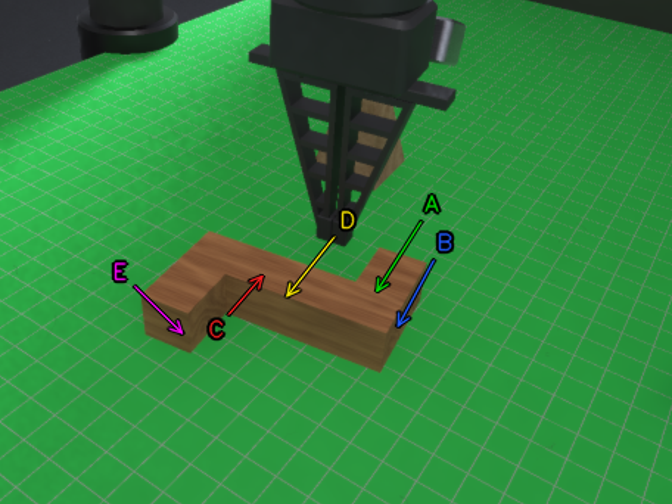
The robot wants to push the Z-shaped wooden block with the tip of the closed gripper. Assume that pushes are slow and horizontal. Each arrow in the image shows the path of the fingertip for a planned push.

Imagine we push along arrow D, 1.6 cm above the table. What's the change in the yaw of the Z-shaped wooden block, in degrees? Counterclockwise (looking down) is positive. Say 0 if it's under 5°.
0
